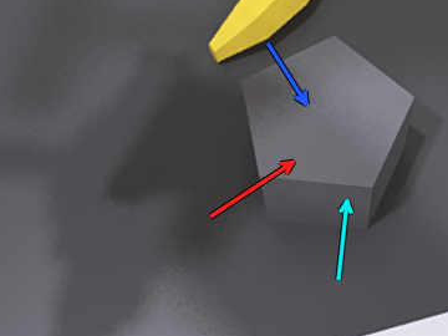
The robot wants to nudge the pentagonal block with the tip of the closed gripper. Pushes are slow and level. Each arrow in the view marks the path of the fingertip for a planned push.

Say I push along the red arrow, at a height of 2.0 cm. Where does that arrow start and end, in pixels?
From (211, 215) to (292, 162)

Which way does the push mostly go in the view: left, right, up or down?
right

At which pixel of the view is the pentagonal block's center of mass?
(324, 139)

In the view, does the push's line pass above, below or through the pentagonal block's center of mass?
Through it

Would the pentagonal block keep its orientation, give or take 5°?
Yes
